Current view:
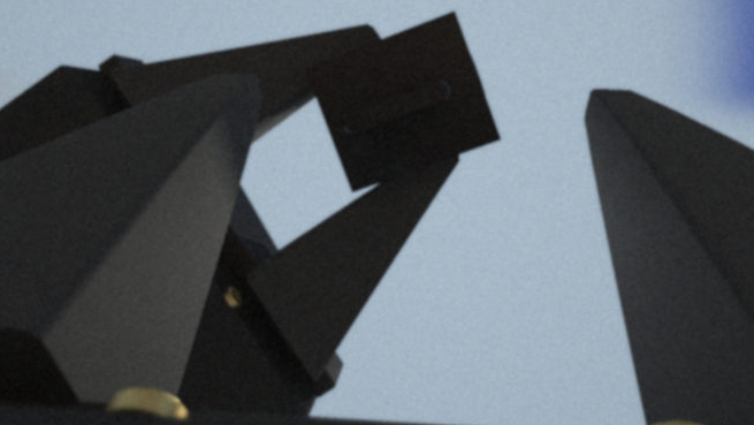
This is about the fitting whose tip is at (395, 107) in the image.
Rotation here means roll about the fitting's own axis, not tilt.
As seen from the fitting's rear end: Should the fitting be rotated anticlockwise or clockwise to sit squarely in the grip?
Clockwise
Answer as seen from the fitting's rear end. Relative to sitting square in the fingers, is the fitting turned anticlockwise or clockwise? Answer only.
Anticlockwise
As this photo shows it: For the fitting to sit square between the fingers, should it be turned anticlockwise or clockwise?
Anticlockwise
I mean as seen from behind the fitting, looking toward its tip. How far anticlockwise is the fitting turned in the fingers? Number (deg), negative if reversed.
14
